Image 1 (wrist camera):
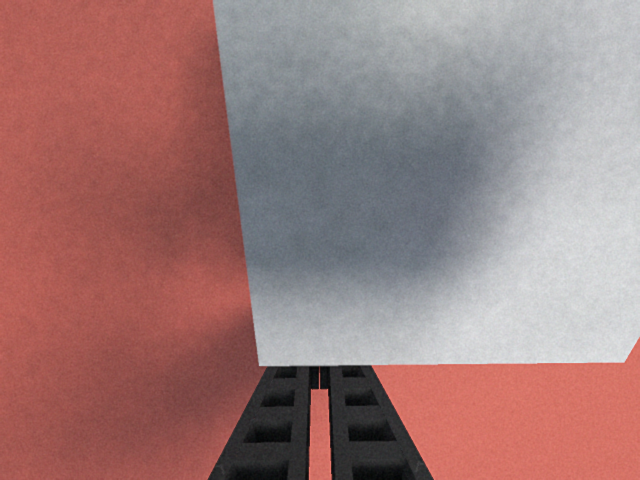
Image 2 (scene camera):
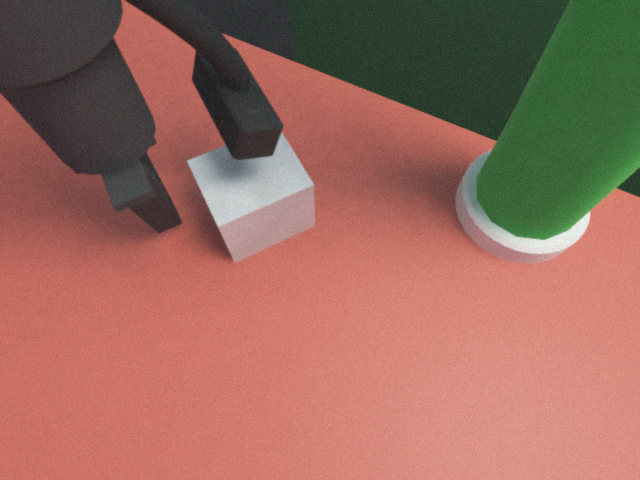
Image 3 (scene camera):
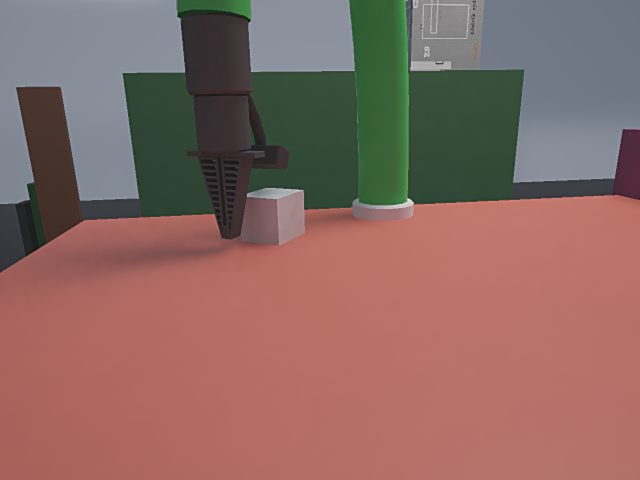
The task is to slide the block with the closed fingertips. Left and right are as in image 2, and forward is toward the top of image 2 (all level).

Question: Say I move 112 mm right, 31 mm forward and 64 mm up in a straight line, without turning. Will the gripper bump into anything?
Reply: Yes
